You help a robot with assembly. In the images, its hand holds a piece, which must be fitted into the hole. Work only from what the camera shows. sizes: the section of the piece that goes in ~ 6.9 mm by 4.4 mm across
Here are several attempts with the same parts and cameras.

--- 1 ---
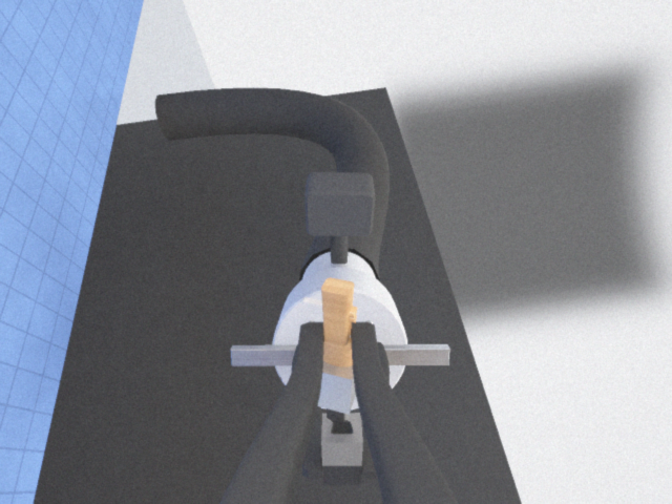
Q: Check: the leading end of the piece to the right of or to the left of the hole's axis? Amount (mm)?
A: Left, 2 mm
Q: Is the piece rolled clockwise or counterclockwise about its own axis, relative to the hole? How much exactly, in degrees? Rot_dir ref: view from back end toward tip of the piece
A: Clockwise, 17°
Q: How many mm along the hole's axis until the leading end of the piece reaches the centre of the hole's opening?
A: 0 mm

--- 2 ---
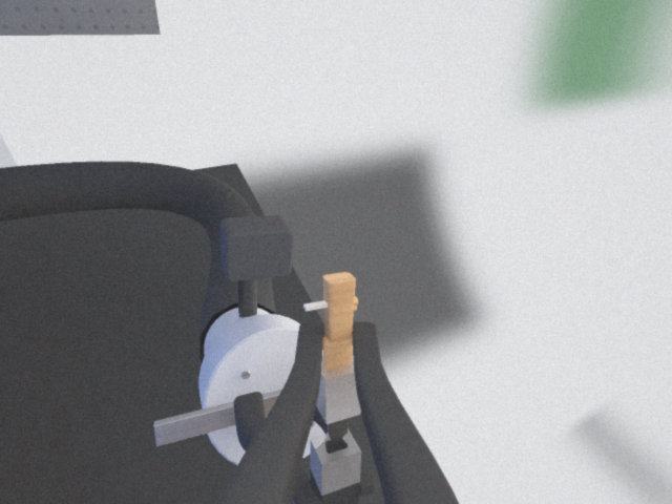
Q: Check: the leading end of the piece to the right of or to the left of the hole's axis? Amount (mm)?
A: 0 mm
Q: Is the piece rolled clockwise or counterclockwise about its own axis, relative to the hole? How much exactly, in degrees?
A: 0°
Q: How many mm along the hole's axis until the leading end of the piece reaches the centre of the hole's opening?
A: 3 mm

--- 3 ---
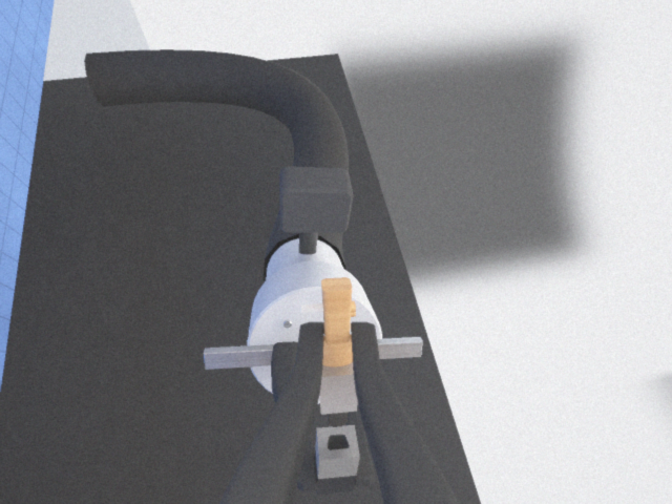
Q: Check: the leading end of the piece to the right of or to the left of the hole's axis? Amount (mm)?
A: Left, 1 mm
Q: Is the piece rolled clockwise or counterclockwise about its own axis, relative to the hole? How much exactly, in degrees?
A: Clockwise, 1°
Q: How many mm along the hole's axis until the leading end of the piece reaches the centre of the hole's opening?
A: 6 mm

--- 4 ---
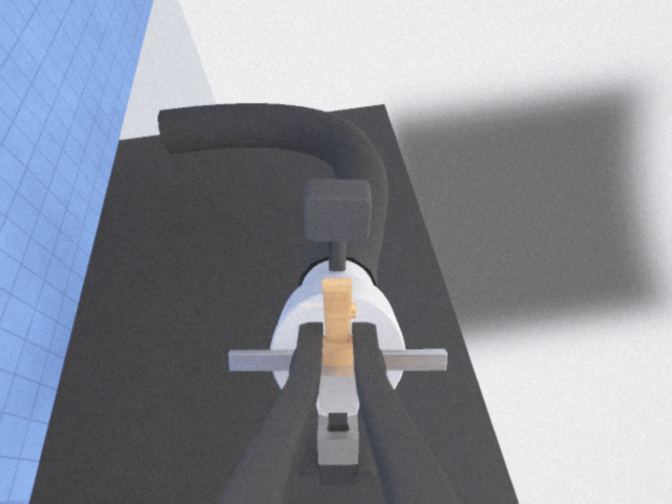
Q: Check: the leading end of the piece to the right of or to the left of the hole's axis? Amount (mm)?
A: 0 mm
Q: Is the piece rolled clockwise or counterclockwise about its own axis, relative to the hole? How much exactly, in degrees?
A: 0°
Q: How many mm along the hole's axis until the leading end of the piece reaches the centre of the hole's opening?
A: 0 mm

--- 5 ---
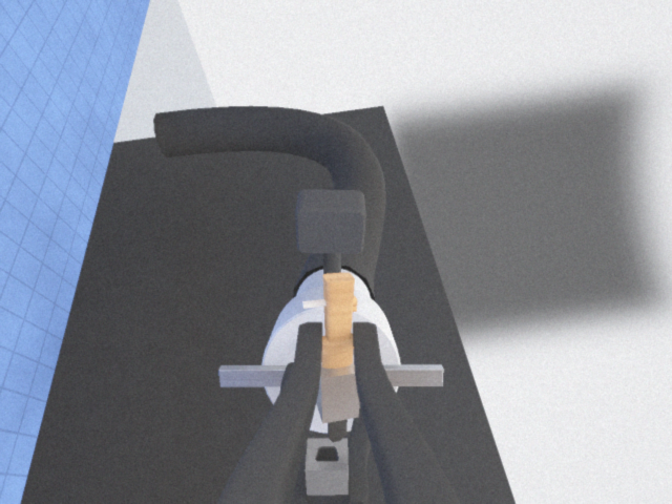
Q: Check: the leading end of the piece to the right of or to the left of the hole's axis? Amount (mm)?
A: Right, 3 mm
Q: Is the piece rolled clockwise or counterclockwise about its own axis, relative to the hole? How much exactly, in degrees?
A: Counterclockwise, 15°
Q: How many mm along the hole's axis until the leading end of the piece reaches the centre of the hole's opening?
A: 5 mm

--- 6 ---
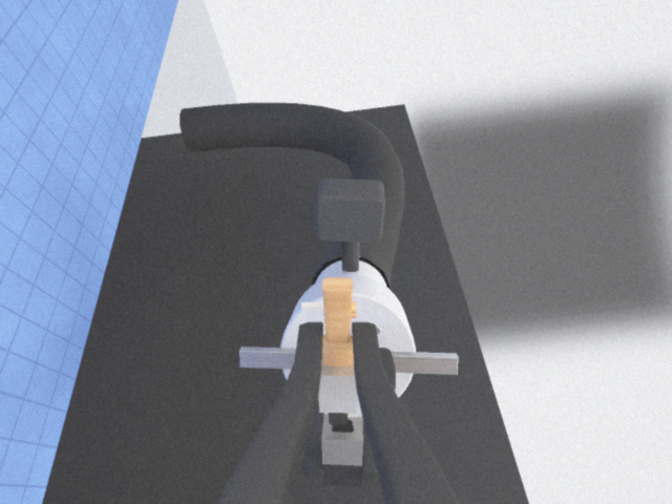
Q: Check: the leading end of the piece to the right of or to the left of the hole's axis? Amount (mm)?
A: Left, 2 mm
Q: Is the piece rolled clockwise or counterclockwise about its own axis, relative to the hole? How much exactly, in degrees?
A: Counterclockwise, 2°
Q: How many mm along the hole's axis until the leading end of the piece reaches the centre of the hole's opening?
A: 0 mm
